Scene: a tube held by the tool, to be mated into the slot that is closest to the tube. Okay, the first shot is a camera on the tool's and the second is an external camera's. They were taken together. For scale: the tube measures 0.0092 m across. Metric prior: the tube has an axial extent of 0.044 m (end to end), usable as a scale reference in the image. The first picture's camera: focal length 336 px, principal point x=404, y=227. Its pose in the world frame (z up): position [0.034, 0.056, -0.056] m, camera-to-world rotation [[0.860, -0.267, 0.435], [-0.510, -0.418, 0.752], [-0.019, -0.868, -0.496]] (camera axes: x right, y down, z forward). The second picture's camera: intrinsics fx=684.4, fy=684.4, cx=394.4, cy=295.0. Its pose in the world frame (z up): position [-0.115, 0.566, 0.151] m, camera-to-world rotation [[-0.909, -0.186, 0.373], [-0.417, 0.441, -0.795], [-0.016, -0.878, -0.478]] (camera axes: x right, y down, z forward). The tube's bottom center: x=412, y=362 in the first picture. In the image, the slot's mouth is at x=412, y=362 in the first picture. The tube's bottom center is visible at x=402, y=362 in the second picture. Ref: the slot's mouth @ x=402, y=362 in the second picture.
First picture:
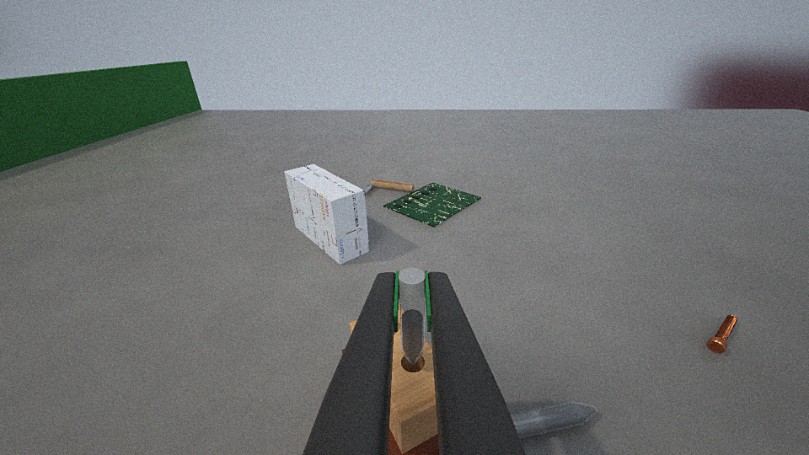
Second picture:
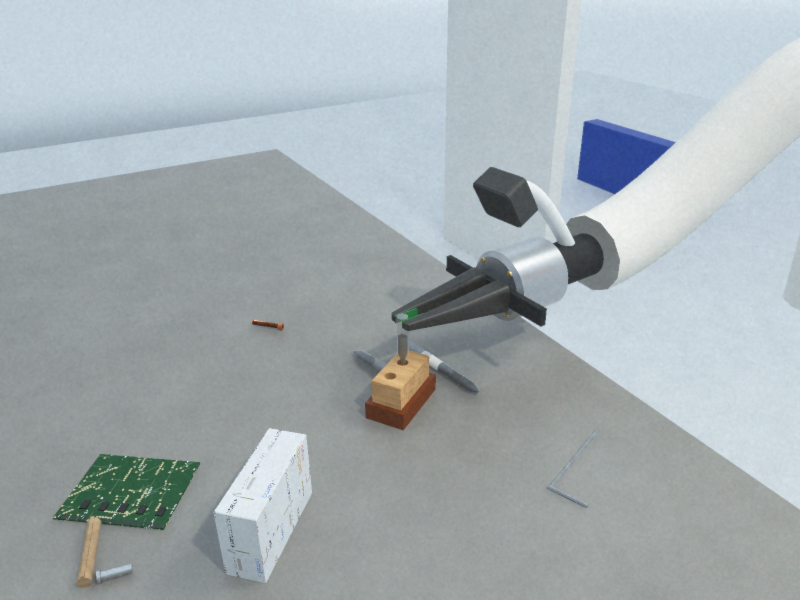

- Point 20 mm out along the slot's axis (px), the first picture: x=412, y=326
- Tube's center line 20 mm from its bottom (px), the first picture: x=412, y=326
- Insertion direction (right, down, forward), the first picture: [0.02, 0.87, 0.50]
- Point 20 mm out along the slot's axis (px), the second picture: x=402, y=342
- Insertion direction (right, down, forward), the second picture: [0.02, 0.88, 0.48]
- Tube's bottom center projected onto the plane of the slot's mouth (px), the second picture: x=402, y=362
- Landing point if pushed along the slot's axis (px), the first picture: x=412, y=362
